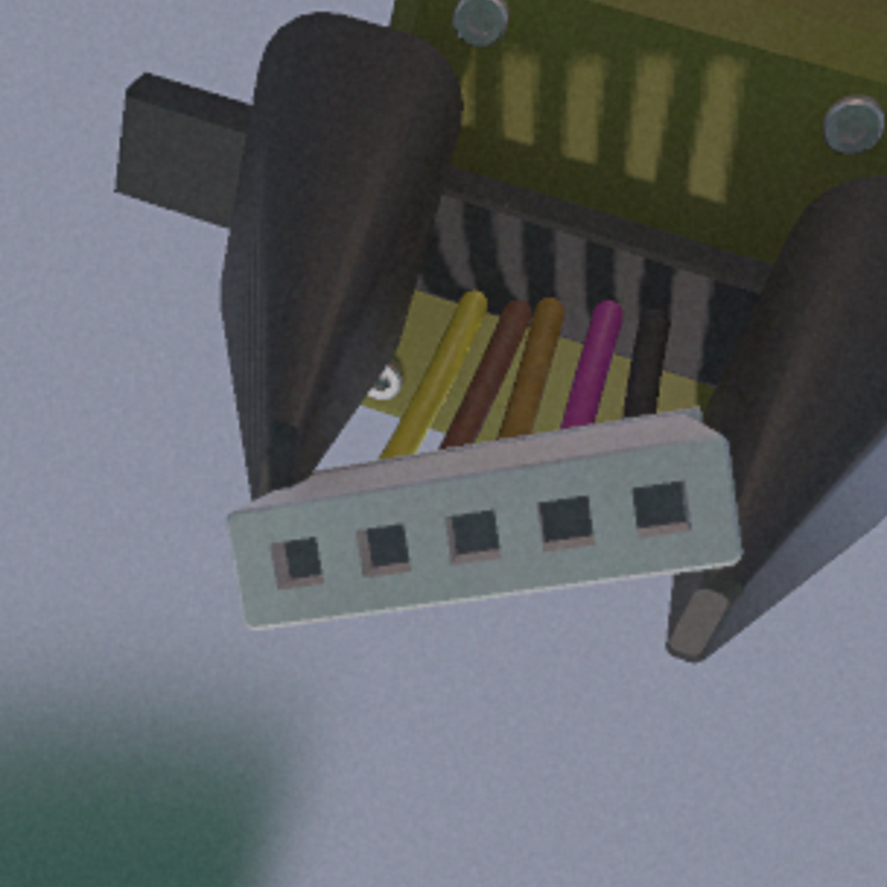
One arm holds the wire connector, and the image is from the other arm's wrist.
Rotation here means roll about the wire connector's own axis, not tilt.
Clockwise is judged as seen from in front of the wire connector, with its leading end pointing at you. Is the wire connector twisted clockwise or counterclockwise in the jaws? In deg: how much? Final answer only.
counterclockwise, 29°

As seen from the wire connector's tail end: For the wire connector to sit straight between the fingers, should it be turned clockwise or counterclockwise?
counterclockwise

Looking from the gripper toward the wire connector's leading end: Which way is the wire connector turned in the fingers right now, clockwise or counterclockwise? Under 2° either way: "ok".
clockwise
